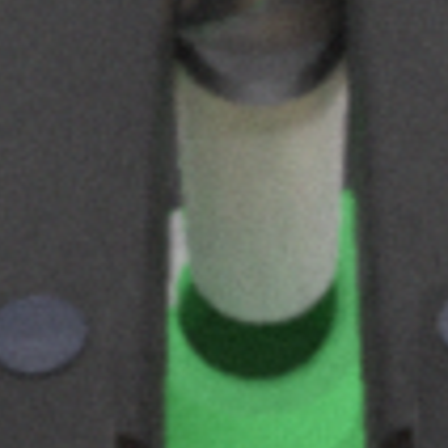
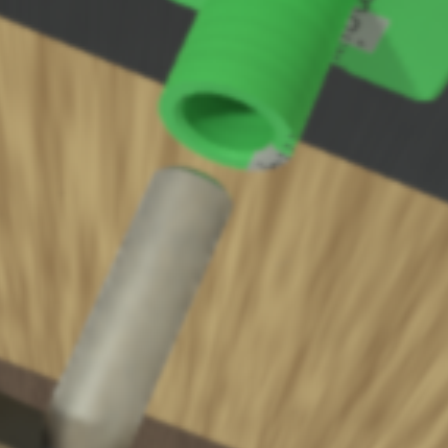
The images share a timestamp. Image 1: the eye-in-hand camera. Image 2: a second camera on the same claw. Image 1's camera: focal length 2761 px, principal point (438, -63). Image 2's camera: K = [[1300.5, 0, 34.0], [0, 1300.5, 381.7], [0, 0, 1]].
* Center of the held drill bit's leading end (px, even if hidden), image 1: (262, 256)
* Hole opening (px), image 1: (256, 297)
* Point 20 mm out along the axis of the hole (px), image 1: (257, 225)
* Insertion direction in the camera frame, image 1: [-0.06, 0.38, 0.92]
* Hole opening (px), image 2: (225, 127)
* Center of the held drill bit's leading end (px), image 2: (195, 184)
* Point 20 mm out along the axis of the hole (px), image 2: (169, 256)
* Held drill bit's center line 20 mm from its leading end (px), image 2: (135, 321)
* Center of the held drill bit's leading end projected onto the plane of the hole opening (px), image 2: (220, 128)
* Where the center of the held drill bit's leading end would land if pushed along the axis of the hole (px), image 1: (262, 287)
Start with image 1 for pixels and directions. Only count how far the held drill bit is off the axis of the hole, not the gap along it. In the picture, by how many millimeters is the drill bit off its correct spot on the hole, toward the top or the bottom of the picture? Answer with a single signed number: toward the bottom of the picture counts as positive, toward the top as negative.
-0.8 mm
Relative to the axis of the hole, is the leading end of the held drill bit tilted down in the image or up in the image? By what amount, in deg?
5° down
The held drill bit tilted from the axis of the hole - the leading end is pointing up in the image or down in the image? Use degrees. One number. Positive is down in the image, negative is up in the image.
5
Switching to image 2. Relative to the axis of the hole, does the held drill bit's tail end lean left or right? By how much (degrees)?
0°
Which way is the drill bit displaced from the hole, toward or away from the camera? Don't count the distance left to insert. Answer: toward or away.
away
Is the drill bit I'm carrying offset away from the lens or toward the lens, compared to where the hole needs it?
It's offset away from the lens.
